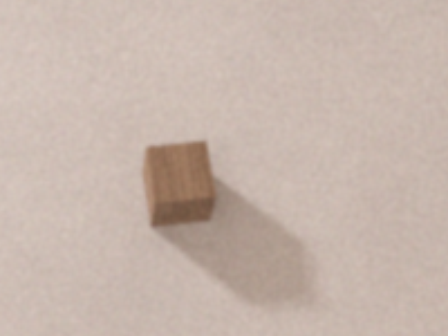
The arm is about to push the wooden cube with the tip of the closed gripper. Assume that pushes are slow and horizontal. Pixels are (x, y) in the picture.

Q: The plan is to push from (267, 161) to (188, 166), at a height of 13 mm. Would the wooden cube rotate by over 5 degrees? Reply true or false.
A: true
